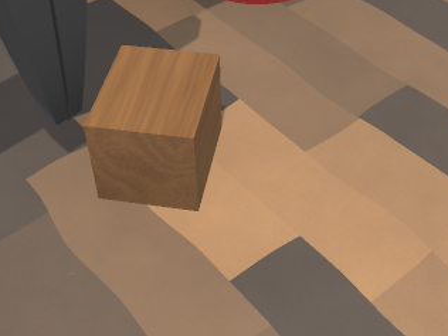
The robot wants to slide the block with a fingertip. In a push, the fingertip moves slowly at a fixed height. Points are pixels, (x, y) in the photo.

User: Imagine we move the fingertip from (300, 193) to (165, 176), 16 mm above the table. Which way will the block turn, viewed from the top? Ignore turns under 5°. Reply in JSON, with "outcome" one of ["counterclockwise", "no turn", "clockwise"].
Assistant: {"outcome": "clockwise"}

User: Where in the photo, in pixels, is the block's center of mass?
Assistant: (159, 126)

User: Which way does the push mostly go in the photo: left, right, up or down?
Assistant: left
